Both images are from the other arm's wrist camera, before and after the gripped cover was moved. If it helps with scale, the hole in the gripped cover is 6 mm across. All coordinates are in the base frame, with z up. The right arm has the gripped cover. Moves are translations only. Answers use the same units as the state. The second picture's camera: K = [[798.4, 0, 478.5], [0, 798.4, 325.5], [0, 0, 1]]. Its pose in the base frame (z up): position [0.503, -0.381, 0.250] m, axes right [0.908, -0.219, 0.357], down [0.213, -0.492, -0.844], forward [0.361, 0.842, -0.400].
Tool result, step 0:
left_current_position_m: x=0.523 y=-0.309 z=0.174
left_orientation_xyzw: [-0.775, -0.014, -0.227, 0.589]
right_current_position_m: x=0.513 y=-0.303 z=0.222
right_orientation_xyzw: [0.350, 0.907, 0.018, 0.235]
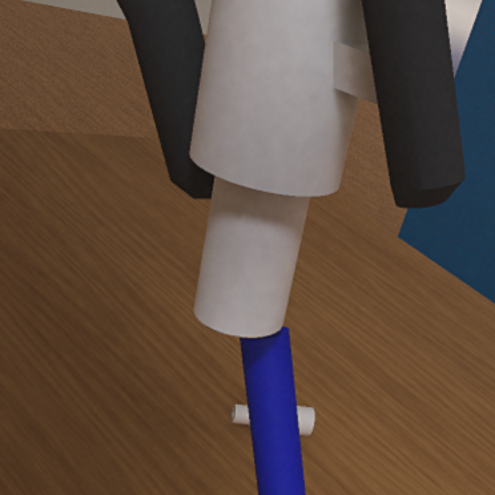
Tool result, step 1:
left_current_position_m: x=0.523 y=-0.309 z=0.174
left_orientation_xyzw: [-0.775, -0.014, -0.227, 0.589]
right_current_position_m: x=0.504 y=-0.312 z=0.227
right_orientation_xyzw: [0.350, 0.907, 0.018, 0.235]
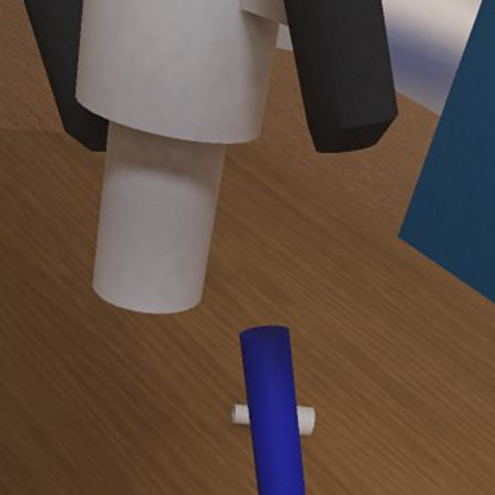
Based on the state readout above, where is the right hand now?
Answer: x=0.504 y=-0.312 z=0.227

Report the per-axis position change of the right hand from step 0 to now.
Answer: x=-0.009 y=-0.009 z=0.005

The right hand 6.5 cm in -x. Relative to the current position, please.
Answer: x=-0.065 y=0.000 z=0.000
